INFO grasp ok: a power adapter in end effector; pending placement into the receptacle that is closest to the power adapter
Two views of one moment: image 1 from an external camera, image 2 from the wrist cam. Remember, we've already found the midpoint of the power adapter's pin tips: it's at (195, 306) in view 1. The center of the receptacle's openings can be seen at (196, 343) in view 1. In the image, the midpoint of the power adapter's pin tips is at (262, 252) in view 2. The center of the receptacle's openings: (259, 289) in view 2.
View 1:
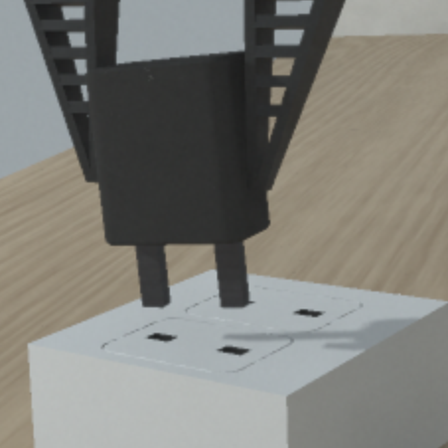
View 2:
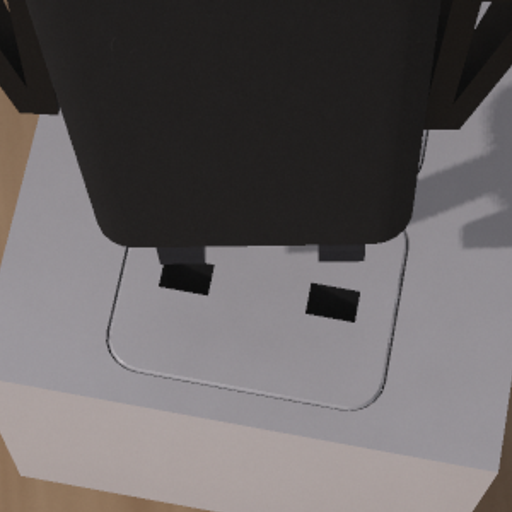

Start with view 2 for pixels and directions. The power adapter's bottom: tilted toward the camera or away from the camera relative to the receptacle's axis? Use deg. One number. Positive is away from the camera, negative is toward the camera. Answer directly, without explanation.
-1
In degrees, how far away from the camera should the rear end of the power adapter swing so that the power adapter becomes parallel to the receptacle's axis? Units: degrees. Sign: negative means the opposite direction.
-1
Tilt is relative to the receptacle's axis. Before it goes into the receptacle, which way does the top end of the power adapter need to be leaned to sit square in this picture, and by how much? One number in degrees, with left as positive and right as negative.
-5°
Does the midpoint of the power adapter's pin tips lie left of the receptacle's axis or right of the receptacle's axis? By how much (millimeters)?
0.0 mm
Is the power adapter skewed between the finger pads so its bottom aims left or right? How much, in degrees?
5 degrees right
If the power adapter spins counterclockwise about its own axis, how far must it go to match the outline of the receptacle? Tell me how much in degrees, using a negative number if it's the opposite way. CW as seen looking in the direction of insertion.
-9
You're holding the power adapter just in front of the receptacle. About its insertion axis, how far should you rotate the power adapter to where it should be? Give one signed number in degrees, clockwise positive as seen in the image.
+9°
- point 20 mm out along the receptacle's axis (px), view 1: (193, 266)
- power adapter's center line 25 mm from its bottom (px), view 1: (184, 208)
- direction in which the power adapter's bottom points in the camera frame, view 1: [0.12, 0.98, 0.13]
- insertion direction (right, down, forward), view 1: [0.06, 0.98, 0.19]
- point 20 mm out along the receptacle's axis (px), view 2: (265, 207)
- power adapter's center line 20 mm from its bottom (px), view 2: (253, 156)
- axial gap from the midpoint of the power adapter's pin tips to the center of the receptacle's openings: 9.7 mm
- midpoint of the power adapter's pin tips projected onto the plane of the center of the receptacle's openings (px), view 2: (259, 289)
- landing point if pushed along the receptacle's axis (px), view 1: (197, 343)
